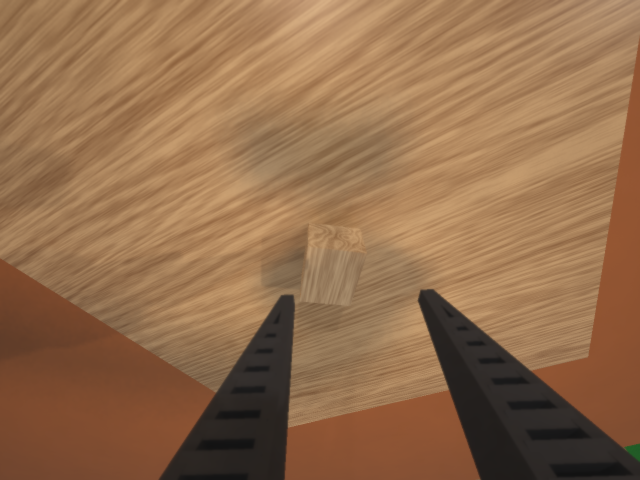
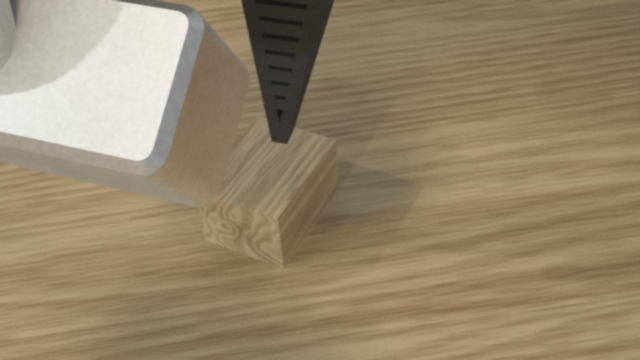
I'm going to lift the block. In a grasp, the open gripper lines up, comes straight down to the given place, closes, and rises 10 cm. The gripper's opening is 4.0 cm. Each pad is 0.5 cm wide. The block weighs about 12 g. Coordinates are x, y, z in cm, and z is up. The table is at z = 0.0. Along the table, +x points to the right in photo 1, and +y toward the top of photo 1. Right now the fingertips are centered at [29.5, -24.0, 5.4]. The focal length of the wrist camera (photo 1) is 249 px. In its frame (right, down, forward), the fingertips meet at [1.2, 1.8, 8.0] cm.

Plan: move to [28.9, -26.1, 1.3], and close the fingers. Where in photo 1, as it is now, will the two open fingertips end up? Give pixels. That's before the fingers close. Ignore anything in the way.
[290, 266] and [369, 263]

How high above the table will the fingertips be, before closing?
1.3 cm

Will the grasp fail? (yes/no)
no
